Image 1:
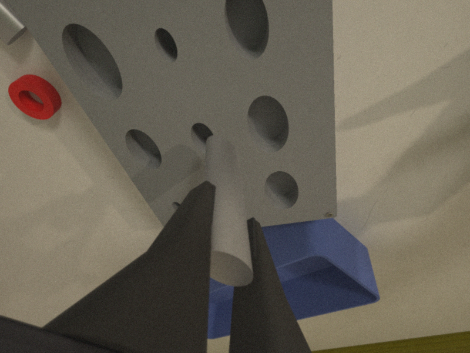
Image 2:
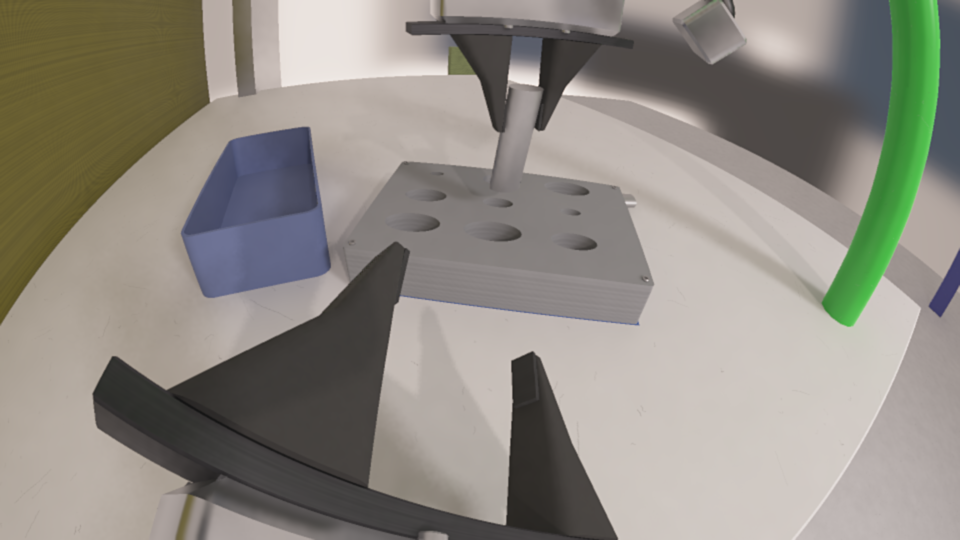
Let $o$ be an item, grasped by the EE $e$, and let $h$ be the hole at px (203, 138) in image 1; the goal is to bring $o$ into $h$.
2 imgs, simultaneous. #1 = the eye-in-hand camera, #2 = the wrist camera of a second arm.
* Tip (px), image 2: (504, 187)
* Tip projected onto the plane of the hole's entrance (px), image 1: (225, 128)
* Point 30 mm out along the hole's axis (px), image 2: (501, 165)
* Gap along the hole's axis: 21 mm
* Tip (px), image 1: (222, 151)

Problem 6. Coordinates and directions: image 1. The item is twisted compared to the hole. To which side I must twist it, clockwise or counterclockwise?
Clockwise

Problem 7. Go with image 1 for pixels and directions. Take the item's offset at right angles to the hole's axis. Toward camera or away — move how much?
10 mm away from the camera.

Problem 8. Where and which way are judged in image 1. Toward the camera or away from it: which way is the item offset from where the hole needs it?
Toward
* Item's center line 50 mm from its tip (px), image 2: (518, 120)
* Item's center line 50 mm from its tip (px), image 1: (225, 218)
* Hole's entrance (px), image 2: (497, 202)

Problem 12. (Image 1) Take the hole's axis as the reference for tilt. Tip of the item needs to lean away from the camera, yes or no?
No

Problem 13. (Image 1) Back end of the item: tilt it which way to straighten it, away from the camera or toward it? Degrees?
Away from the camera, 8°

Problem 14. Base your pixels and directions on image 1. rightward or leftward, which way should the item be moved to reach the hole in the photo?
leftward

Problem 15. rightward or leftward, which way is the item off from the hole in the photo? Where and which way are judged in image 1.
rightward

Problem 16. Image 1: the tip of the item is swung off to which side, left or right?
left
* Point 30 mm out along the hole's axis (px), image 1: (196, 172)
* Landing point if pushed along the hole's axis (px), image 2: (501, 213)
